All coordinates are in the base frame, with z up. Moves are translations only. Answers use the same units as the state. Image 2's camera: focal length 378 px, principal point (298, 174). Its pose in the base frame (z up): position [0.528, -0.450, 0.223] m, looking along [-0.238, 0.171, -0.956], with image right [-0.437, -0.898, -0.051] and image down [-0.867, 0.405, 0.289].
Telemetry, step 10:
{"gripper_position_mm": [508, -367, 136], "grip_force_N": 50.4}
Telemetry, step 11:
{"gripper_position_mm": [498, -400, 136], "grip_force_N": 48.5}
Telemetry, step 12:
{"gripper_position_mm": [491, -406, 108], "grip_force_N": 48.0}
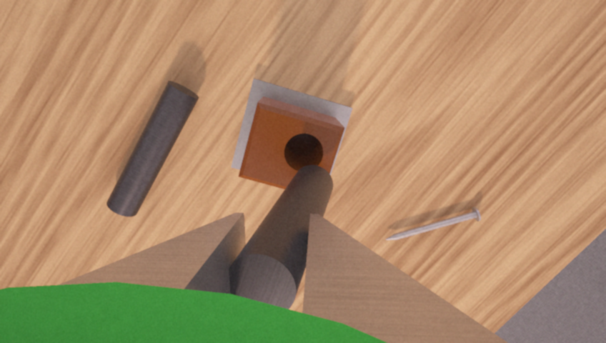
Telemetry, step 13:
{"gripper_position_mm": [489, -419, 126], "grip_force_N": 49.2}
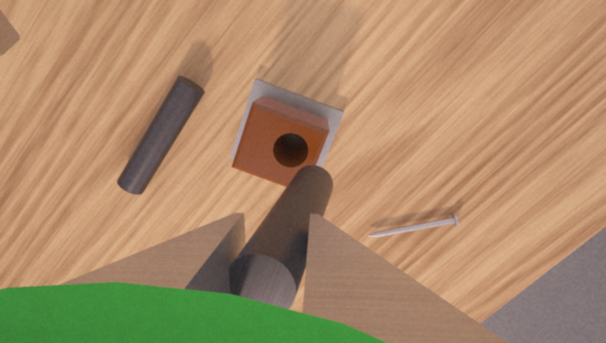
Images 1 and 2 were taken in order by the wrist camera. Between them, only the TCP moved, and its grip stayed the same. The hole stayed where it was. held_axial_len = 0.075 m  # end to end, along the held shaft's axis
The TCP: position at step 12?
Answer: [491, -406, 108]

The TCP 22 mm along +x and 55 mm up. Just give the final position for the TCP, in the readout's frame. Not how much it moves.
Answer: [511, -419, 181]
